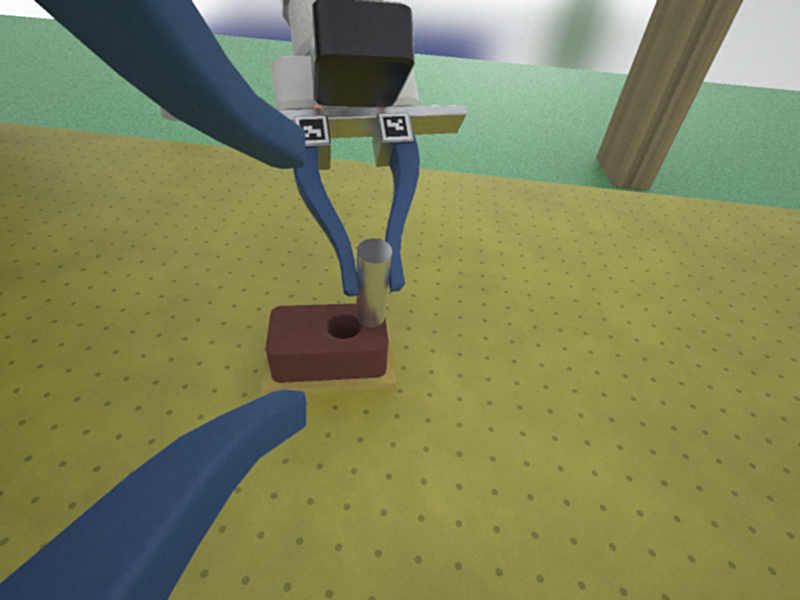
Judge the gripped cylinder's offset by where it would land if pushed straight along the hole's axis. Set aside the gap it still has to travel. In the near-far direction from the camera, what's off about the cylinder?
It's too far from the camera.
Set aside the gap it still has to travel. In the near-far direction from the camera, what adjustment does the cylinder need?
Move it nearer the camera.
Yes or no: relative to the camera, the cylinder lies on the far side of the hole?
Yes
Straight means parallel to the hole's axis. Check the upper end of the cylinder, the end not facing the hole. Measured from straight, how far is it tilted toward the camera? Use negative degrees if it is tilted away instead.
11°
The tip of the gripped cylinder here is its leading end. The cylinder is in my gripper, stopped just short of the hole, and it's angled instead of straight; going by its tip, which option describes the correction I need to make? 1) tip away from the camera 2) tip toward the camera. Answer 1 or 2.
2
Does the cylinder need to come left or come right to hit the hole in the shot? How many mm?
Left, 14.9 mm
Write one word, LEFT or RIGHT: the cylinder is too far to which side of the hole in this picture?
RIGHT
